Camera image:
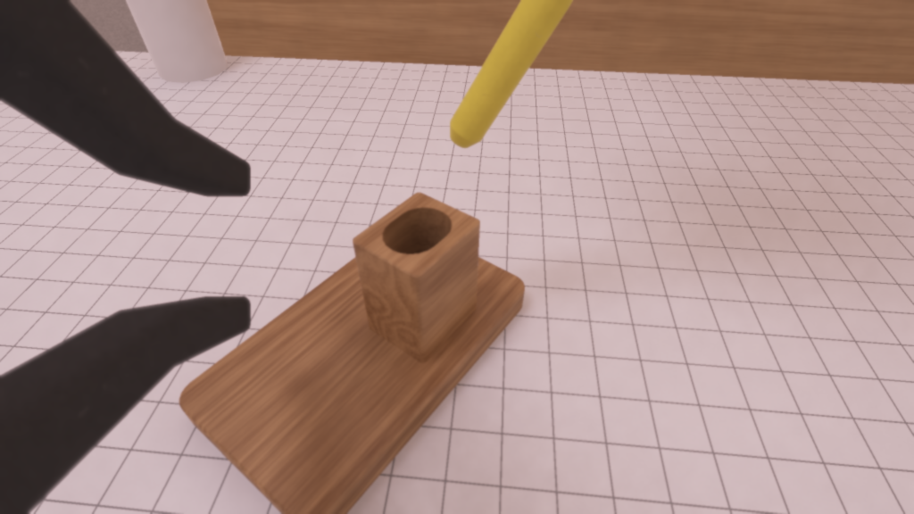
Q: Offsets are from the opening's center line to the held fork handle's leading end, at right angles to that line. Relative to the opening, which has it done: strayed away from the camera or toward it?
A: away
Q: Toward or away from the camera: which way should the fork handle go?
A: Toward the camera
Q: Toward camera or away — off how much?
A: 11.6 mm away from the camera.
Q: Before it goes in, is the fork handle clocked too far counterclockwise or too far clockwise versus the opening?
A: counterclockwise
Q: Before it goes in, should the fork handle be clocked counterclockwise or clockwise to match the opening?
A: clockwise
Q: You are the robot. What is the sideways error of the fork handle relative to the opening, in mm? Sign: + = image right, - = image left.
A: +12.2 mm
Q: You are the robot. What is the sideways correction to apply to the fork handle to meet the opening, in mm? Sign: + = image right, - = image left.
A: -12.2 mm
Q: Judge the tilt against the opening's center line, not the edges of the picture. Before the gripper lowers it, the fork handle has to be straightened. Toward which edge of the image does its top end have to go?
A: Left
